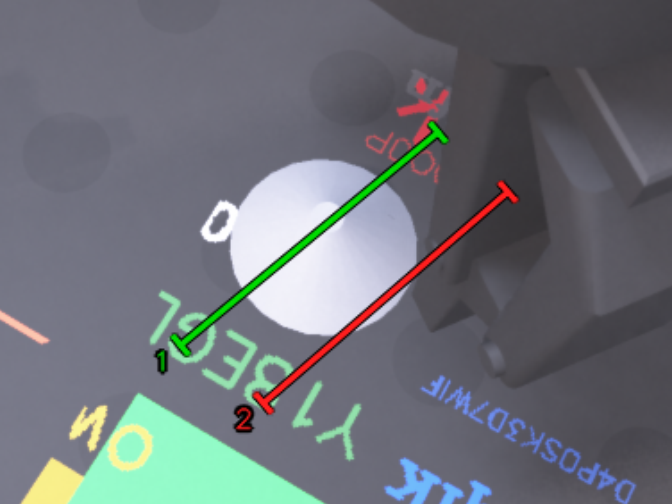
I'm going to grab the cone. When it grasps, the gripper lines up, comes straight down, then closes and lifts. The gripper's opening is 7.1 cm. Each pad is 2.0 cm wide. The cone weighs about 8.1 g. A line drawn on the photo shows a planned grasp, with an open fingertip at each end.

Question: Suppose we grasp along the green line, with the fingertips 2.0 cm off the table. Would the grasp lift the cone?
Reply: No.
